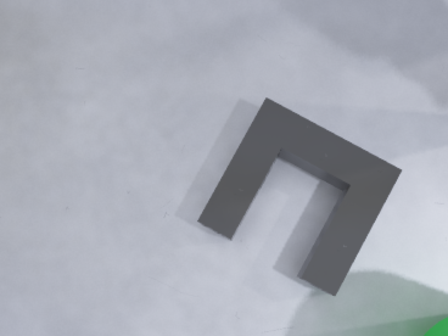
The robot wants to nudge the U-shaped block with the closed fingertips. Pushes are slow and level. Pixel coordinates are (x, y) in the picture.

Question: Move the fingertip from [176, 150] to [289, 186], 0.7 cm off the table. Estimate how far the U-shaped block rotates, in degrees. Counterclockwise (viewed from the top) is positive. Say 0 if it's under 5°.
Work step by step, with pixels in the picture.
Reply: In the picture, it goes mostly right.
The center of mass is at [303, 188].
The push's line passes through the center of mass.
Pushing right, through the center of mass, slides it with almost no turn.
Answer: 0
